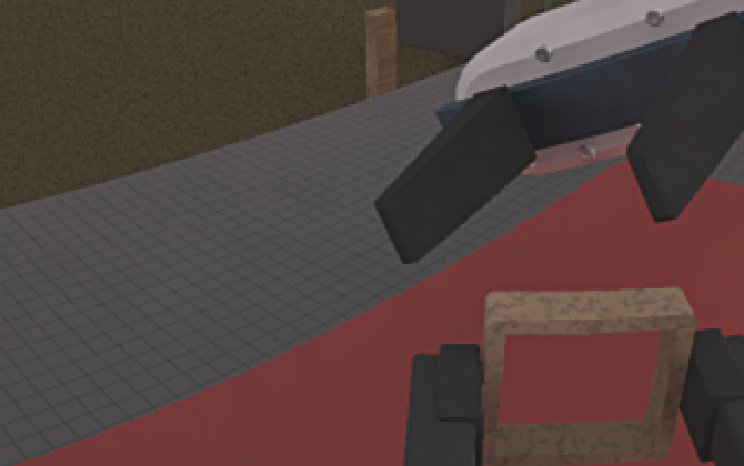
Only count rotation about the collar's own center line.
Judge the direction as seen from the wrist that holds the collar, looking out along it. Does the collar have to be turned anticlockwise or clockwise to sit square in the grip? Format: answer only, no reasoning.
Anticlockwise
